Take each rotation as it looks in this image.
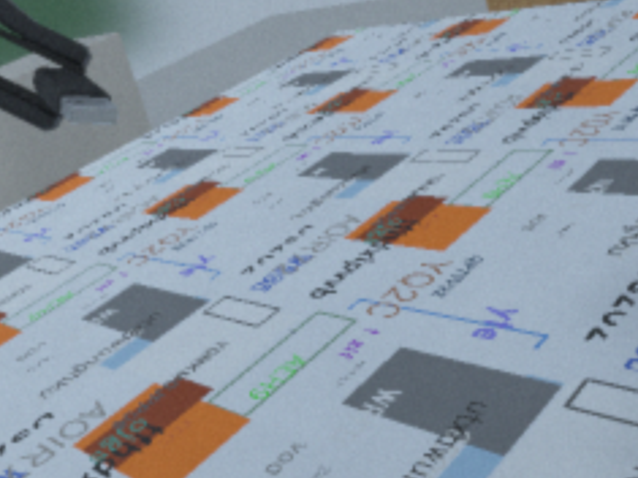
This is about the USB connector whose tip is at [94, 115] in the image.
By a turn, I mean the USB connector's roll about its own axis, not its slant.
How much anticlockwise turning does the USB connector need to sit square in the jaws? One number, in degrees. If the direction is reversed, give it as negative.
-21
